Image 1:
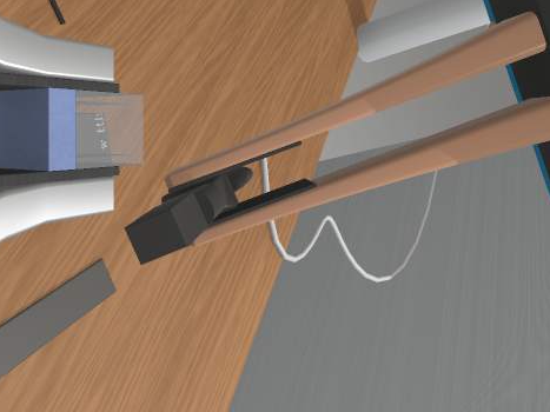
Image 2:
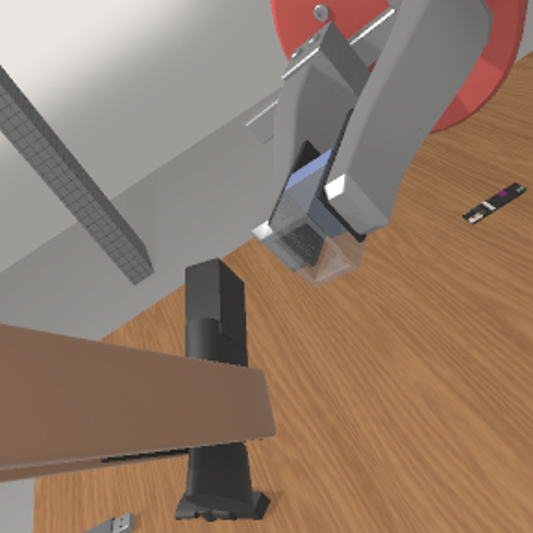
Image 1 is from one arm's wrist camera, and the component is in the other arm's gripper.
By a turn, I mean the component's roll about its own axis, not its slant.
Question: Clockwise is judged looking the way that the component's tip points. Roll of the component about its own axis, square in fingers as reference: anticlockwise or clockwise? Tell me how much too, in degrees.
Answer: Clockwise, 4.3°
